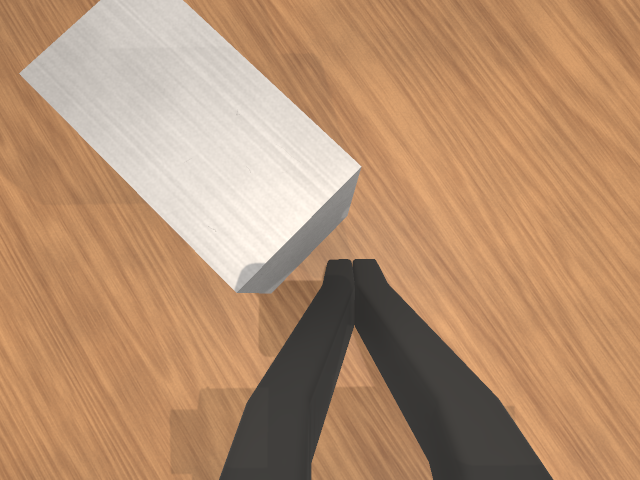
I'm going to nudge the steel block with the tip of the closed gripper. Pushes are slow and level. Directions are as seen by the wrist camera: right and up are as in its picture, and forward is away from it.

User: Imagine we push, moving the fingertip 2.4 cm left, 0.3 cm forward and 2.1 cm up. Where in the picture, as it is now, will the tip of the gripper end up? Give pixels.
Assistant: (286, 224)

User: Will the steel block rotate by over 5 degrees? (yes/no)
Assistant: no

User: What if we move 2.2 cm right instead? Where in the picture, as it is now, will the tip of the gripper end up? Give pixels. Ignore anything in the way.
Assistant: (410, 282)

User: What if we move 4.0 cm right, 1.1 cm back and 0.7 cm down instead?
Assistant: (469, 305)

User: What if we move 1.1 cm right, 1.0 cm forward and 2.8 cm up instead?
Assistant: (377, 209)

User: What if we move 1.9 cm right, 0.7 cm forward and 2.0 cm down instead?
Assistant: (399, 331)

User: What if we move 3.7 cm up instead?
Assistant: (351, 182)
